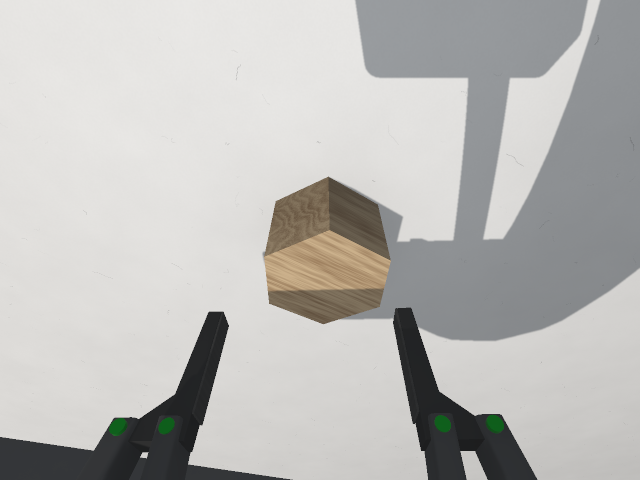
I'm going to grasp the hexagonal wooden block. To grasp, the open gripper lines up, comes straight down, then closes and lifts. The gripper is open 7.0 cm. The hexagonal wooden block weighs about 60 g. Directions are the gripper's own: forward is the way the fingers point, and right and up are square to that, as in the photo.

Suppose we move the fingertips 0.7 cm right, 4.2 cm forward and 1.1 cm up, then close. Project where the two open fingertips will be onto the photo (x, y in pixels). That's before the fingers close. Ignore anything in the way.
(255, 234) and (397, 230)

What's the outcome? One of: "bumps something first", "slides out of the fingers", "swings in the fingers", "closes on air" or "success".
success
